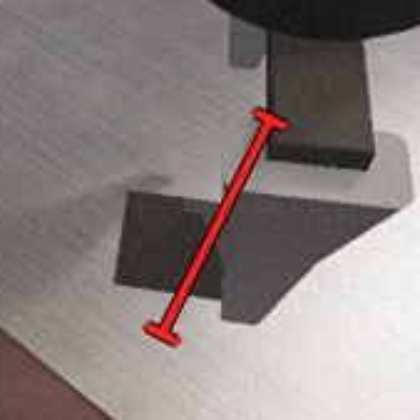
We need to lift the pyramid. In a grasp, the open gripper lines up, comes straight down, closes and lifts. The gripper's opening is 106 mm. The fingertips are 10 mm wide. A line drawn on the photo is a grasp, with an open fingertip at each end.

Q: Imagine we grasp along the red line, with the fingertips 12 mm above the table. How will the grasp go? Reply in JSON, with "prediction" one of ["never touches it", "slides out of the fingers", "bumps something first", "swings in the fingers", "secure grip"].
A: {"prediction": "slides out of the fingers"}
